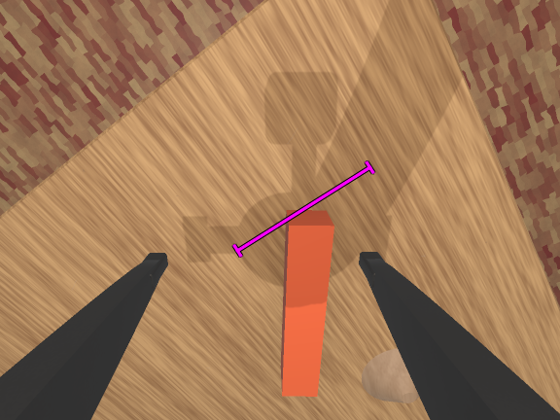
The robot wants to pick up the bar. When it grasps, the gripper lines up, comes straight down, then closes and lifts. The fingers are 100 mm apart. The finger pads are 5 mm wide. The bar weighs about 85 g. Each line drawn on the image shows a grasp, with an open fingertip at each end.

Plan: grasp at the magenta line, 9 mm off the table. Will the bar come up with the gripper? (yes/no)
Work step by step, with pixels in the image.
Open fingertips: (237, 250) and (369, 167)
Way in: clear.
The fingers overlap it by 15 mm from their tips.
They meet a corner or a slope.
That's too steep for friction to hold.
Answer: no
